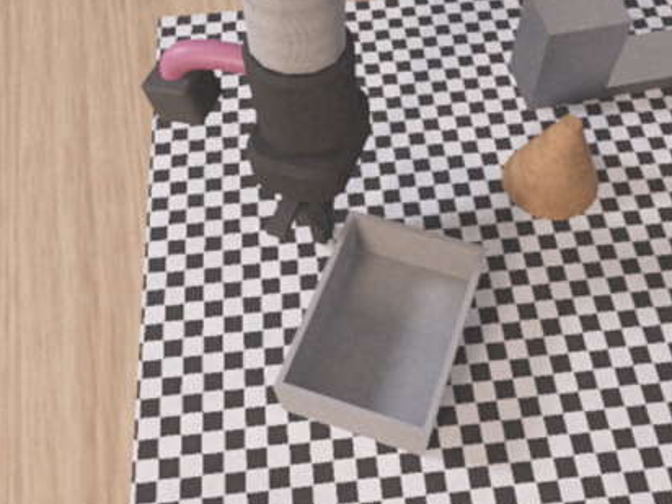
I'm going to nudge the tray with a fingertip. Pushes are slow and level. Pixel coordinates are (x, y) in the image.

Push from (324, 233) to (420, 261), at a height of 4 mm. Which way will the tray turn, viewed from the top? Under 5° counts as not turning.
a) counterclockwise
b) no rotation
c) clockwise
c

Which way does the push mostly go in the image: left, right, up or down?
right
